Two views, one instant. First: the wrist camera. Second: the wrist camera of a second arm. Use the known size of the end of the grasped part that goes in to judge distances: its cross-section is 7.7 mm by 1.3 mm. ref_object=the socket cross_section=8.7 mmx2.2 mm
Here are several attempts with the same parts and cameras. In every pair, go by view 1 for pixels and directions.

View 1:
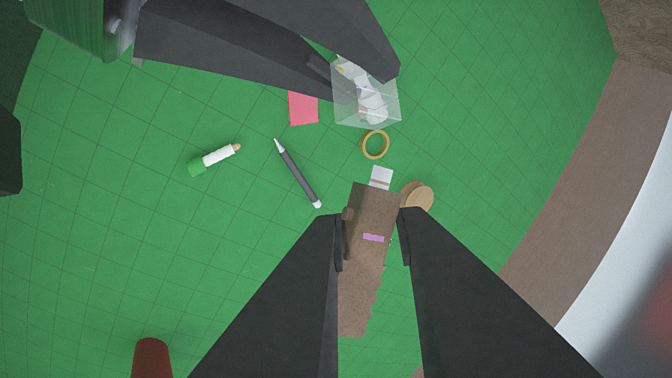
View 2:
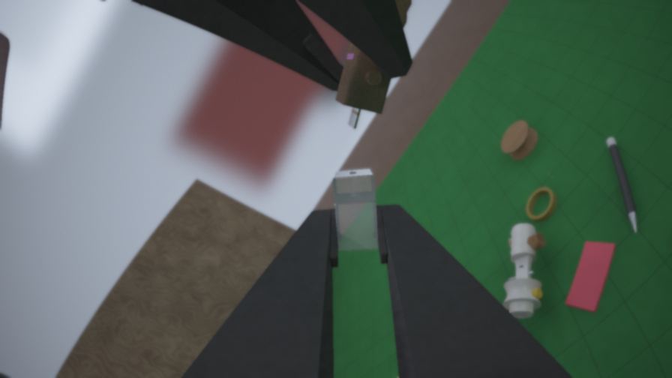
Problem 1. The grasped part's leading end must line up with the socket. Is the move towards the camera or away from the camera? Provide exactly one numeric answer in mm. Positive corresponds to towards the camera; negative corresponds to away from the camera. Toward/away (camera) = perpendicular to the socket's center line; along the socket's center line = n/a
4.2

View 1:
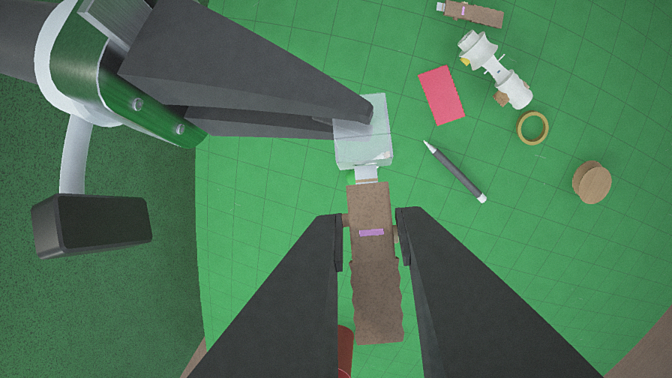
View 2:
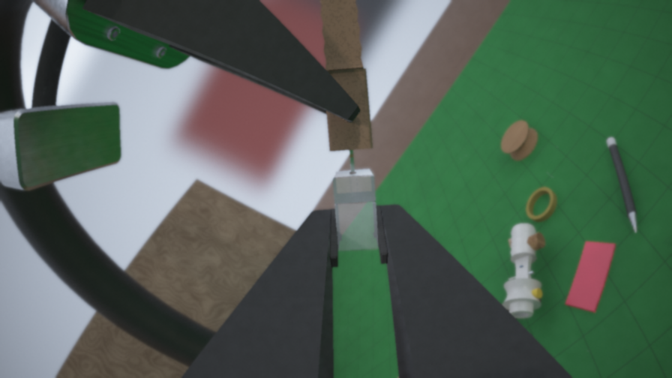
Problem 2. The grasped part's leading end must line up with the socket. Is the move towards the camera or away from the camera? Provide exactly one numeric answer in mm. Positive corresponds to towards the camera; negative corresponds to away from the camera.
0.0

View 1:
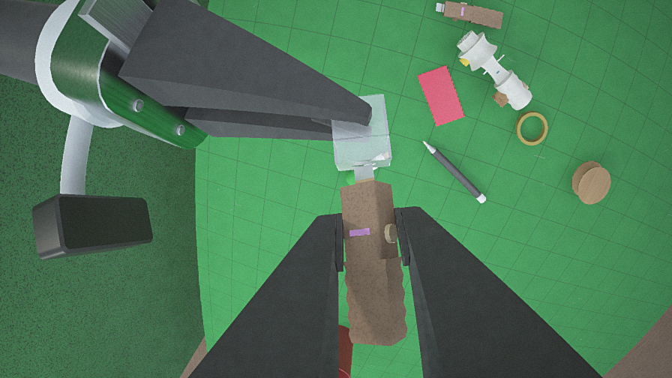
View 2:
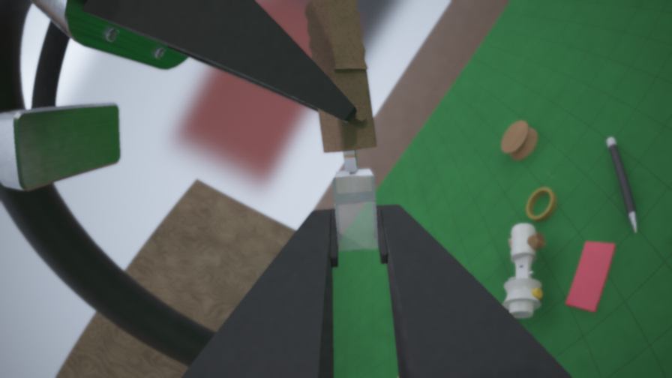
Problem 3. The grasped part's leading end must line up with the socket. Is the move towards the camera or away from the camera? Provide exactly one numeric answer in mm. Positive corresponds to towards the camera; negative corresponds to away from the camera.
-0.1

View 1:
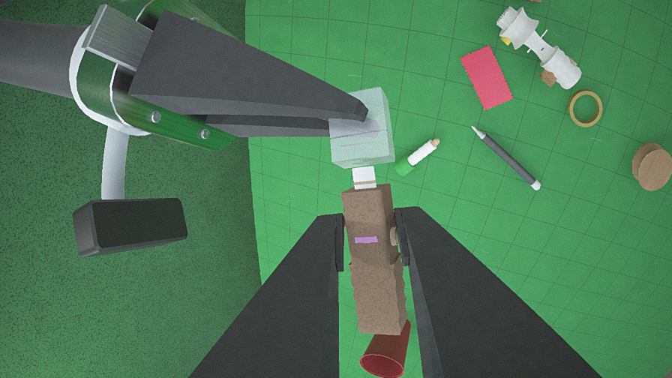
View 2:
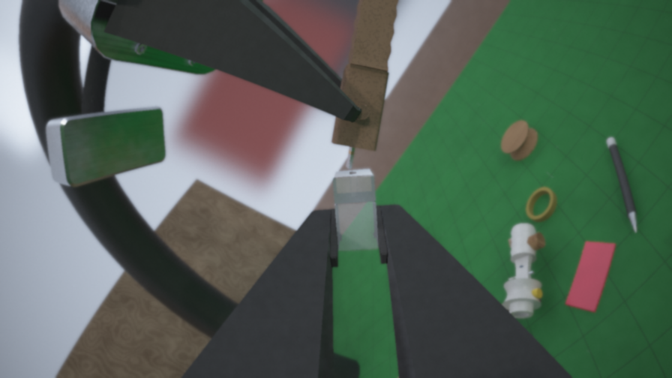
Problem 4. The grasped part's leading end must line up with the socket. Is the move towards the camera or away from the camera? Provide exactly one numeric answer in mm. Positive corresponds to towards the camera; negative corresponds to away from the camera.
-1.1
